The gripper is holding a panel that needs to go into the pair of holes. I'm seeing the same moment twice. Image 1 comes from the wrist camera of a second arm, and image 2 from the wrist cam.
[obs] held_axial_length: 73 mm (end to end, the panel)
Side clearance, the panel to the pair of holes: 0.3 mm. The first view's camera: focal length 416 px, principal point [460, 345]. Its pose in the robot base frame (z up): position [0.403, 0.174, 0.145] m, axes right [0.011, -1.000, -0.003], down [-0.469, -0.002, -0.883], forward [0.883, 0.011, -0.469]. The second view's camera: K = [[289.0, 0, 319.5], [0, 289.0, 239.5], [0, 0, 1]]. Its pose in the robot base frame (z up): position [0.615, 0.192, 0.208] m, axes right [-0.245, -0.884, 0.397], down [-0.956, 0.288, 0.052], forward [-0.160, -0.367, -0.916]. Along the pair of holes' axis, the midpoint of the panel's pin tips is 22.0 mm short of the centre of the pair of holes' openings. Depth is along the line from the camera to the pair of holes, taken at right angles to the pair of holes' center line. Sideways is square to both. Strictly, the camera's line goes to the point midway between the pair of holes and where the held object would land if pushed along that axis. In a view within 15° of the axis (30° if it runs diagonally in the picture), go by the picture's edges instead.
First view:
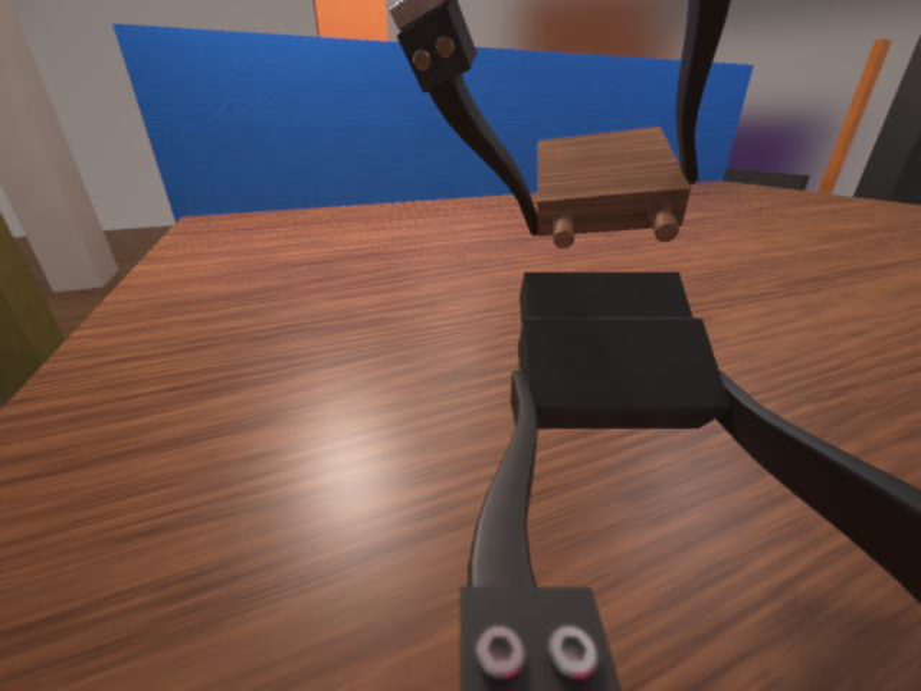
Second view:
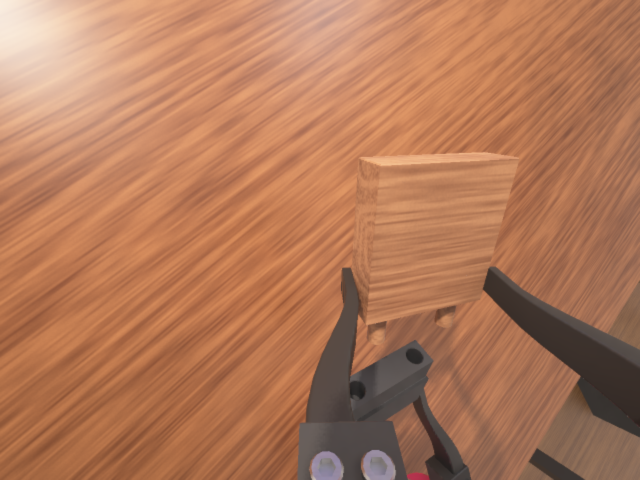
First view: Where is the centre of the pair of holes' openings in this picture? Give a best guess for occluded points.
[595, 284]
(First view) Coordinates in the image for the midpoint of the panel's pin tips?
[614, 237]
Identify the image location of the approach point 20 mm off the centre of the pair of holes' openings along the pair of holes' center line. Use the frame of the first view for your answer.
[586, 236]
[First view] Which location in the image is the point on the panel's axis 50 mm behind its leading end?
[600, 172]
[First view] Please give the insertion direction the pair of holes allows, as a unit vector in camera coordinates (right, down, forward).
[0.00, 0.88, -0.47]
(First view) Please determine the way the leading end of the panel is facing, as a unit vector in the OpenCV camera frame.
[-0.13, 0.73, -0.67]
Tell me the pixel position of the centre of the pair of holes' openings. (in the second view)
[386, 371]
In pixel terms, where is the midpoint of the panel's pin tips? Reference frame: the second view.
[410, 331]
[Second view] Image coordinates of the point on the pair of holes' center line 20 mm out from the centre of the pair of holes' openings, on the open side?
[394, 349]
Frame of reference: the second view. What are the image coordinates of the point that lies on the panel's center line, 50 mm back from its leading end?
[428, 222]
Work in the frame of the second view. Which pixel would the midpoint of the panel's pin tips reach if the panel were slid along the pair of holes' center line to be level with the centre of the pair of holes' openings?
[400, 356]
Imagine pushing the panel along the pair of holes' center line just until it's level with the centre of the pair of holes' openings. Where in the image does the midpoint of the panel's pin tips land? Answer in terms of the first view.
[626, 289]
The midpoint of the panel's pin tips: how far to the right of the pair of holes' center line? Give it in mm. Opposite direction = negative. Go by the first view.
9
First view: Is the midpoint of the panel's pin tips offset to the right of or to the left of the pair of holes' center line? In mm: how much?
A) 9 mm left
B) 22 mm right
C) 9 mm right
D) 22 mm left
C
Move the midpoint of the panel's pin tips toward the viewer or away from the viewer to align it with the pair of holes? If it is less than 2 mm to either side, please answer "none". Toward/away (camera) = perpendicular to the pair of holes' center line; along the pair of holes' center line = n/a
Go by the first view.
toward
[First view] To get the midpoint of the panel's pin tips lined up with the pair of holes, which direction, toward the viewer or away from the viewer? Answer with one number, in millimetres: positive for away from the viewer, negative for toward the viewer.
-7
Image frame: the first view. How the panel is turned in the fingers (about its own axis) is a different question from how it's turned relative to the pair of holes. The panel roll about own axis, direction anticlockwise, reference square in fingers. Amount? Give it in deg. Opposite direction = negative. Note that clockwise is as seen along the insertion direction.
16
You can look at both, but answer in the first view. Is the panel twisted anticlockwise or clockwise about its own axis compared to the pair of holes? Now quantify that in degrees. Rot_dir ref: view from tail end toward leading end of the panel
clockwise, 10 degrees
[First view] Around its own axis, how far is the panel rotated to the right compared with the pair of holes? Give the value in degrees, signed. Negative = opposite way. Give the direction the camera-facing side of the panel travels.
-10
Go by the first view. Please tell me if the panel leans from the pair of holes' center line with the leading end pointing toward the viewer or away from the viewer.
toward
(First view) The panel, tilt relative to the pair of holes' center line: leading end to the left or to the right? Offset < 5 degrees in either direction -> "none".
none
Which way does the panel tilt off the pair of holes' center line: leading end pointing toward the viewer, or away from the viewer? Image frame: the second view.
toward
